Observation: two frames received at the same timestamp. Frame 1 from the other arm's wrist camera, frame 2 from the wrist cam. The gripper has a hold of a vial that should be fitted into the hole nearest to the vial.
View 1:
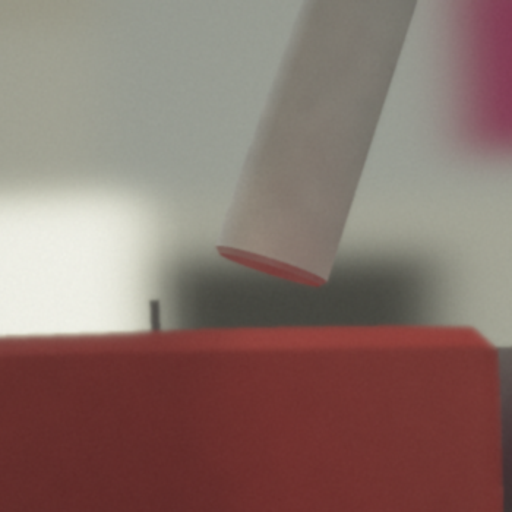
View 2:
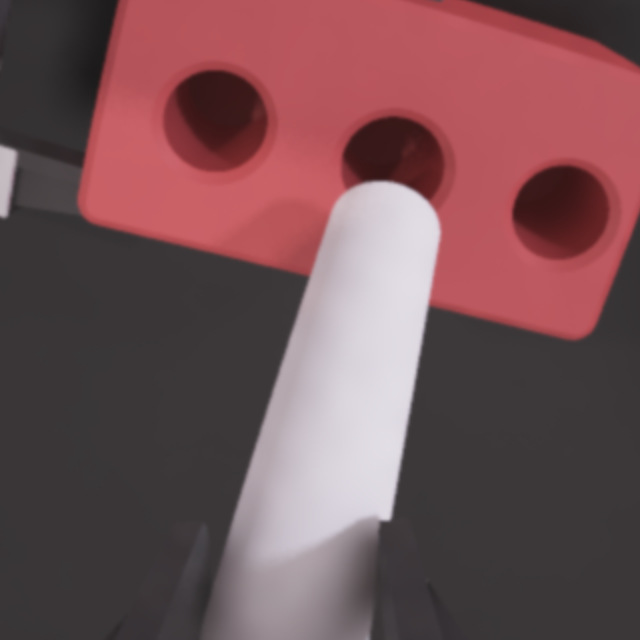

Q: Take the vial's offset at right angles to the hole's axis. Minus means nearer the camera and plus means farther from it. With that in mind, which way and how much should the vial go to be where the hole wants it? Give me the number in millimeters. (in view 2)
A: -5.1 mm

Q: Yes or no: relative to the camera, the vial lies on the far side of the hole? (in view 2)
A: Yes

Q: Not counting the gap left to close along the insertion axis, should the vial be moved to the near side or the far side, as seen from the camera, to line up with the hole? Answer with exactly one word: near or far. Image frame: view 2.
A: near

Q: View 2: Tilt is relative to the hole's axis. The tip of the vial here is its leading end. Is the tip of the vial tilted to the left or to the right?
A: The tip is tilted to the right.

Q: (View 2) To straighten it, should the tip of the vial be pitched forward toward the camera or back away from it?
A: The tip should be pitched back away from the camera.

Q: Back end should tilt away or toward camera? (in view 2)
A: toward

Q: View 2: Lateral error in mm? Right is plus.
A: -3.6 mm

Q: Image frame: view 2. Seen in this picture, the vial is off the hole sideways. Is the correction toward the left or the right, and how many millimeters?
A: Toward the right, 3.6 mm
